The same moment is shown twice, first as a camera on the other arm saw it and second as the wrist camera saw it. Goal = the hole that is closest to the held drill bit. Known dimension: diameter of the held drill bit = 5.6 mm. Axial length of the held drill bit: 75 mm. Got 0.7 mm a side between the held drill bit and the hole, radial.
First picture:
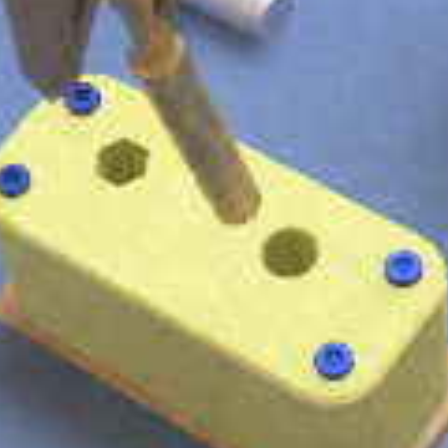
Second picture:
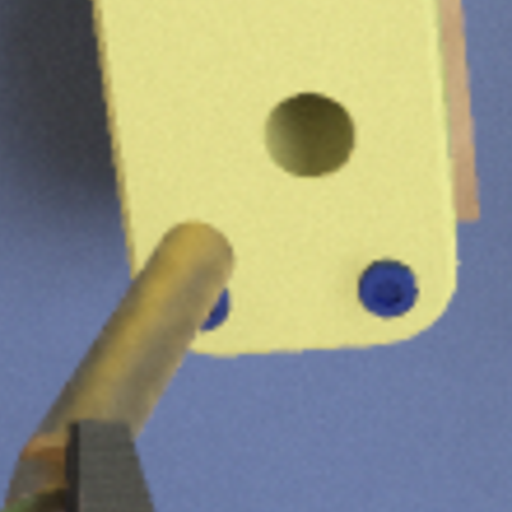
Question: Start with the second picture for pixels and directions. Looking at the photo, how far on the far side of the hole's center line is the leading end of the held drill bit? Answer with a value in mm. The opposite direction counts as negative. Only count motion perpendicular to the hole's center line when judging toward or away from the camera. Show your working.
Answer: The second picture: leading end at [198, 254], hole at [308, 136]
The first picture: leading end at [238, 204], hole at [289, 252]
Let g be the gap along the axis, d the offset away from the second picture's camera, and s the offset to the right in the second picture
s ≈ -7.0 mm
In the second picture it looks 8.9 mm out along the axis: 0.38 g + 0.92 d + 0.04 s = 8.9
In the first picture it looks 6.1 mm out along the axis: 0.53 g - 0.69 d + 0.48 s = 6.1
Solving: g = 20.1 mm, d = 1.7 mm
Final answer: +1.7
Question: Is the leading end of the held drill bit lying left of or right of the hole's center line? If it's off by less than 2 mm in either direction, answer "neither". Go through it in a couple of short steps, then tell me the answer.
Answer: Leading end at [198, 254], hole at [308, 136]
Gap along the axis ≈ 20.0 mm
Pushed straight in, it lands at [215, 146]
Its miss has a component of 90.6 px left
Scale that way ≈ 13.03 px/mm
Offset = 90.6 / 13.03 = 7.0 mm
Final answer: left
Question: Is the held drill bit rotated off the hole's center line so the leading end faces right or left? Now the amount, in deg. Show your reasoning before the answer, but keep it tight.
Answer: Leading end at [198, 254]
30 mm back along its center line: [77, 450]
If it were straight, that would be at [163, 462]
The difference has a component of 88.0 px left
At about 16.51 px/mm, that's 88.0 / 16.51 = 5.3 mm
Its back end leans asin(5.3 / 30) = 10° that way, so its leading end points right
Final answer: right, 10°
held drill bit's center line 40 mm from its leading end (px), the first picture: [134, 14]
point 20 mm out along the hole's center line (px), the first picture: [274, 157]
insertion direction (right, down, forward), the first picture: [0.15, 0.47, 0.87]
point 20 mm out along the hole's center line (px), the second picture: [299, 244]
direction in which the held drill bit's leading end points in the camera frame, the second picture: [0.32, -0.38, 0.87]
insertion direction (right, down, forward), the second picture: [0.14, -0.40, 0.90]
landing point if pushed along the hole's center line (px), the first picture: [256, 296]
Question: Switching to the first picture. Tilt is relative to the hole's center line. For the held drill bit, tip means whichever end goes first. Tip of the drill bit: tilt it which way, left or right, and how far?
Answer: 8° to the left
